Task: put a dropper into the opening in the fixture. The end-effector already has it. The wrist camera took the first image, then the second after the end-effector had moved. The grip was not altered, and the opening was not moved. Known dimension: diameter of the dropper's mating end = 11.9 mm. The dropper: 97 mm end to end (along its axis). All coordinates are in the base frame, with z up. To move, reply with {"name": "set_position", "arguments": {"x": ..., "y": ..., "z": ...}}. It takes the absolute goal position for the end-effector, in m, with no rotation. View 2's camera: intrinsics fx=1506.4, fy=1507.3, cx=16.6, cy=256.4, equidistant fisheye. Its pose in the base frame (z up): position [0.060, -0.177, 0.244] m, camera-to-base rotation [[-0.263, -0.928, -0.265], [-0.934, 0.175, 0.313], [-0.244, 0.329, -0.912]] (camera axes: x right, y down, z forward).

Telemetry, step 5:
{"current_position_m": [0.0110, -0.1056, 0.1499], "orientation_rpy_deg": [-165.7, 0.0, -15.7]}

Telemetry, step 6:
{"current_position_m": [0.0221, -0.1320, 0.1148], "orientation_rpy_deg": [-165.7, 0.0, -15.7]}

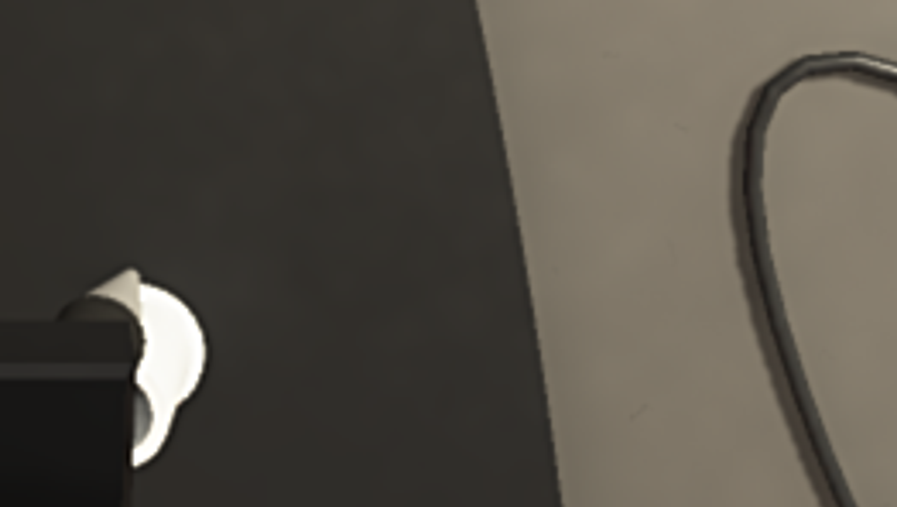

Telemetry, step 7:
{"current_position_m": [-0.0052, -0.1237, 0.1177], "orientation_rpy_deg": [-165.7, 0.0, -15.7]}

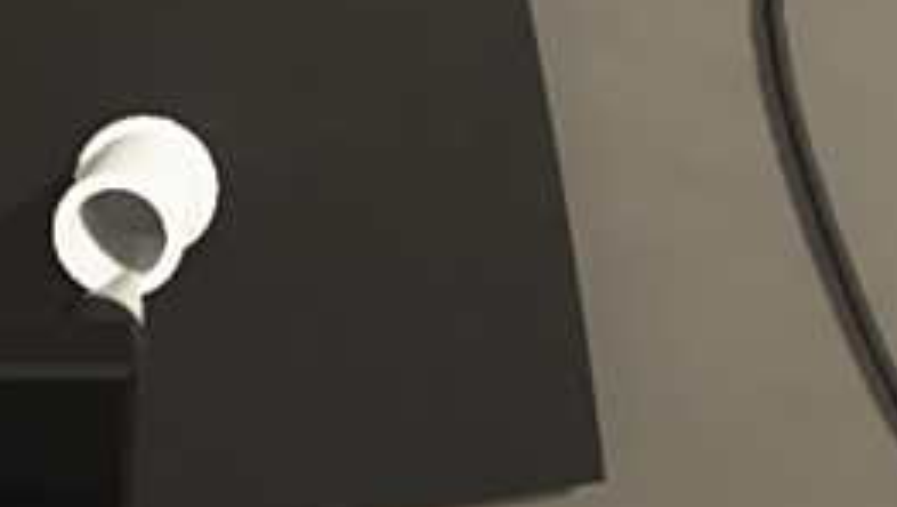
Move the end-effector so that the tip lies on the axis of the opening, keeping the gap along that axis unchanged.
{"name": "set_position", "arguments": {"x": -0.0008, "y": -0.1214, "z": 0.1177}}
